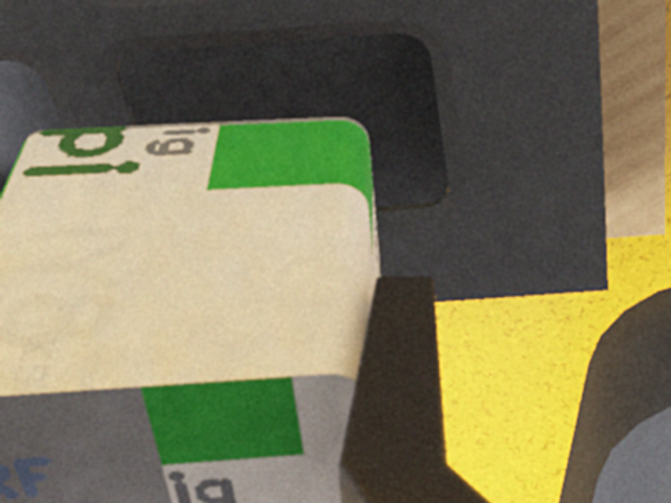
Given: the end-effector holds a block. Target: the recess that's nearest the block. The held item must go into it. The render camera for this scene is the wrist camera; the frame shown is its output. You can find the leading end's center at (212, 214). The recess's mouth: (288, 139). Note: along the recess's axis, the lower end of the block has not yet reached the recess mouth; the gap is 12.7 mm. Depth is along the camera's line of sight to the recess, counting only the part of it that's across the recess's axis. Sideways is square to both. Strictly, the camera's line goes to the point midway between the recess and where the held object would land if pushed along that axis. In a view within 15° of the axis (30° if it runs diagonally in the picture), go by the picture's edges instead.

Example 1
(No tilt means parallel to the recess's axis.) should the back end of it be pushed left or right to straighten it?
left
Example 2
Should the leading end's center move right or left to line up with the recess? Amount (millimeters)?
4.9 mm right
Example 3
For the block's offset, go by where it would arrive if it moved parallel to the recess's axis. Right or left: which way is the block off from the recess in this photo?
It's off to the left.
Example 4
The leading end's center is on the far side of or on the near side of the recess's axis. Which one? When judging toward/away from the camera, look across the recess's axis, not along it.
Far side
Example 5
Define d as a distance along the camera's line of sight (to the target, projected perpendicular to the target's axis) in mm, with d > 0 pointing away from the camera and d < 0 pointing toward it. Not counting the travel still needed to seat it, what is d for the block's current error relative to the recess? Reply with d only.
2.2
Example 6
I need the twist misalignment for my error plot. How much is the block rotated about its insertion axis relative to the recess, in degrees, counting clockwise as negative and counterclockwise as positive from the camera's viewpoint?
-5°
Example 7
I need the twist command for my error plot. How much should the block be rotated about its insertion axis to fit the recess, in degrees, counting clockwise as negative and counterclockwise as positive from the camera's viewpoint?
5°
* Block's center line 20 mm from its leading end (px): (184, 360)
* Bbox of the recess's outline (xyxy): [105, 35, 451, 232]
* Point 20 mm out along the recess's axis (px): (255, 259)
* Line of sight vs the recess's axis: 34 degrees
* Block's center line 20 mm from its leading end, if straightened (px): (163, 360)
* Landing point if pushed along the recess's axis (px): (236, 142)
